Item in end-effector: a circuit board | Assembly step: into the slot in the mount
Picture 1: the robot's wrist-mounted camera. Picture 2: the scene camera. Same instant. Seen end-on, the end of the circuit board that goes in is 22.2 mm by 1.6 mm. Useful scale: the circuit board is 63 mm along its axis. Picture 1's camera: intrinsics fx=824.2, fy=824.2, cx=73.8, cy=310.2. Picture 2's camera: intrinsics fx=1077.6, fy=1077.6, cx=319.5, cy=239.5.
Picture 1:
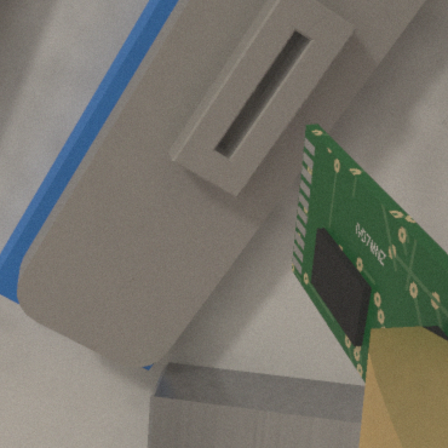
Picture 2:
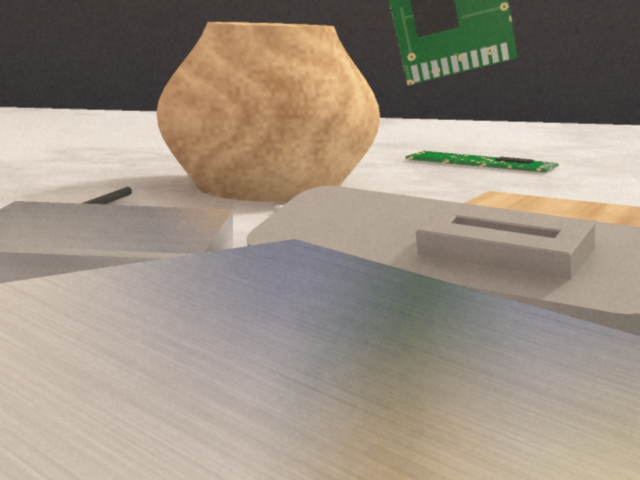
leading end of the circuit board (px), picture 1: (303, 200)
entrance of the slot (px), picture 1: (261, 97)
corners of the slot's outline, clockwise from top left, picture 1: (295, 30), (311, 40), (229, 159), (214, 150)
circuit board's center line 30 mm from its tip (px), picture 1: (396, 319)
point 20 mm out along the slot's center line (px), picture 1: (287, 127)
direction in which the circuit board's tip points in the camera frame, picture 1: [-0.11, -0.54, 0.83]
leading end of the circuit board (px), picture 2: (461, 70)
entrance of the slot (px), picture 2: (503, 226)
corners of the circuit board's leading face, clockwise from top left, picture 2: (406, 82), (515, 55), (517, 58), (407, 85)
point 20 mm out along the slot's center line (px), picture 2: (497, 139)
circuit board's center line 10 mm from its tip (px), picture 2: (453, 24)
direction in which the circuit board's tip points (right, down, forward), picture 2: [0.24, 0.81, 0.54]
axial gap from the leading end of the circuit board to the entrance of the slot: 35.4 mm
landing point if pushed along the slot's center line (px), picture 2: (474, 227)
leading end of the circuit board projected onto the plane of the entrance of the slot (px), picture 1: (254, 132)
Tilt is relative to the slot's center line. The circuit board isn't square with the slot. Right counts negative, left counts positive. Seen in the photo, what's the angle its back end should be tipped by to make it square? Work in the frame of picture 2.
-5°
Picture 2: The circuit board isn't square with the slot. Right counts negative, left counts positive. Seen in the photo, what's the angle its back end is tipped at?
5°
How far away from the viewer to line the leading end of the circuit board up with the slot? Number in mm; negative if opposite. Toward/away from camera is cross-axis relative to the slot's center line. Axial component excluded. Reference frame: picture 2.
-0.1
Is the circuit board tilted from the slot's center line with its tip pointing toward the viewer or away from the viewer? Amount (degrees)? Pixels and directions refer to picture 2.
away, 7°
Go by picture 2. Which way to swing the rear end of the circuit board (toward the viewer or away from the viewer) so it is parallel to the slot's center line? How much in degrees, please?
away, 7°
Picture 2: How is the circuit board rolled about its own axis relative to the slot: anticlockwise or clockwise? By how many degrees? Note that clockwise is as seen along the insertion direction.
anticlockwise, 34°
